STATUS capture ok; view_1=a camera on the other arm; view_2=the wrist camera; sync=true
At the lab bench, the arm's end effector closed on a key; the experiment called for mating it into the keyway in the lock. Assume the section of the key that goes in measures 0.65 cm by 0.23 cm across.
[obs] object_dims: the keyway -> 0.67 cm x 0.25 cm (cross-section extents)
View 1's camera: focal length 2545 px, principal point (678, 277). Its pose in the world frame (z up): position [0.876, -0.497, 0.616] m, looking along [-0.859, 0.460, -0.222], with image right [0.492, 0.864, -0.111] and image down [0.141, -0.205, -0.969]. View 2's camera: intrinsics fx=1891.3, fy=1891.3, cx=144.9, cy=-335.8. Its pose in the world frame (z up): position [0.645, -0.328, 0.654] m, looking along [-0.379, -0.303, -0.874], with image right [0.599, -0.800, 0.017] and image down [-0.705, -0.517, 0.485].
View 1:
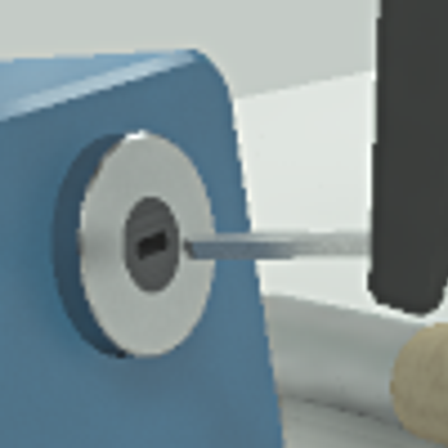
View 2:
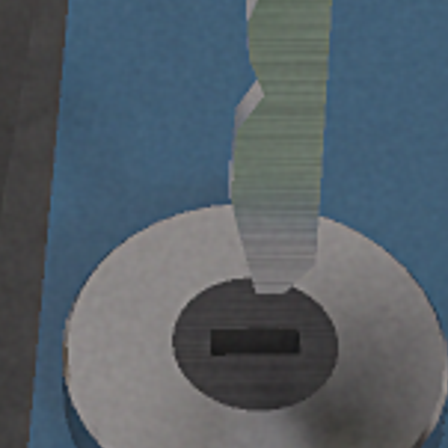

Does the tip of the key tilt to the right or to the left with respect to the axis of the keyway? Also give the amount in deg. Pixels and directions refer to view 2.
0 degrees
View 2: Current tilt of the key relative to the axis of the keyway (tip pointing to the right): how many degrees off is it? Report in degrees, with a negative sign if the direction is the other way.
0
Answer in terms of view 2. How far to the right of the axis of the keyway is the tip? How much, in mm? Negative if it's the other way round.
0.8
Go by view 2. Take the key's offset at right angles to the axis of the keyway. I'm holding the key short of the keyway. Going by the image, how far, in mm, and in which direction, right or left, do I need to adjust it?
0.8 mm, left
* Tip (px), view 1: (188, 246)
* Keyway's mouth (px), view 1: (151, 244)
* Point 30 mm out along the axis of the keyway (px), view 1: (351, 241)
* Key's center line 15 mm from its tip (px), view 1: (288, 244)
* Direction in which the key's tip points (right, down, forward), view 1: [-0.91, 0.01, 0.41]
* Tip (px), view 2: (268, 281)
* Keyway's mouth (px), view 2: (255, 342)
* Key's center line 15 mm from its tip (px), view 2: (275, 127)
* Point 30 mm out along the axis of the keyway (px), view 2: (267, 30)
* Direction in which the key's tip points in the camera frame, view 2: [0.00, 0.87, 0.49]
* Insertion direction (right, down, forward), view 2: [0.00, 0.87, 0.49]
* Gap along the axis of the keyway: 6.3 mm
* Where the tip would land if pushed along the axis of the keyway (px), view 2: (266, 341)
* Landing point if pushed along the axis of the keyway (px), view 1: (148, 246)
